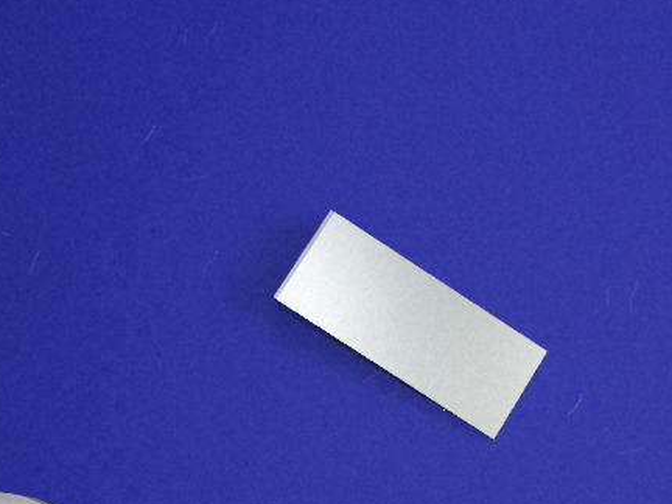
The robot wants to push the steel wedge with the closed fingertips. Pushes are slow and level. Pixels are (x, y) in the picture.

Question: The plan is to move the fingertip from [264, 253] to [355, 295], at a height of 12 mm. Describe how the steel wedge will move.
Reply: It slides along with almost no turn.
